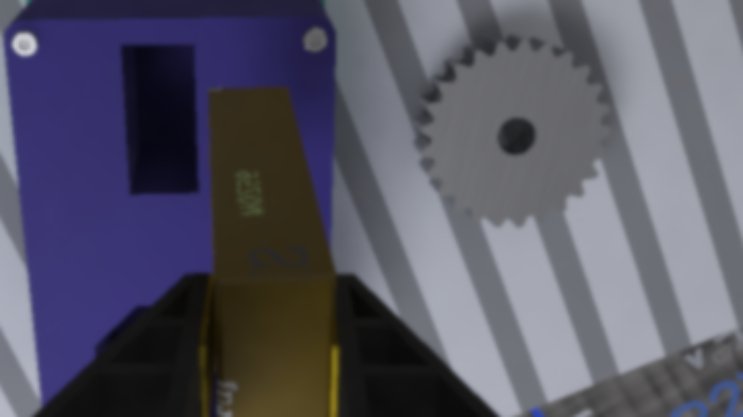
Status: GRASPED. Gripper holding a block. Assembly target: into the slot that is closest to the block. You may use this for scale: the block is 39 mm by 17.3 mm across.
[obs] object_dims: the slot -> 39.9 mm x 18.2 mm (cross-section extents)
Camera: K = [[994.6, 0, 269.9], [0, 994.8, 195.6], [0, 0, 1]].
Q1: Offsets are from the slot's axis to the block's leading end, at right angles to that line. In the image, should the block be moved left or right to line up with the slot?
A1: Left
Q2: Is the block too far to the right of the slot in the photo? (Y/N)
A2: Y
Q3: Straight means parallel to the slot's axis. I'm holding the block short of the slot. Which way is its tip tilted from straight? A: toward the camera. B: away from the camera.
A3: A
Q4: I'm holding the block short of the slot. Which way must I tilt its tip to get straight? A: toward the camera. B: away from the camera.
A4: B
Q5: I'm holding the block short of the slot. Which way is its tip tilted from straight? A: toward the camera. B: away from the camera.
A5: A
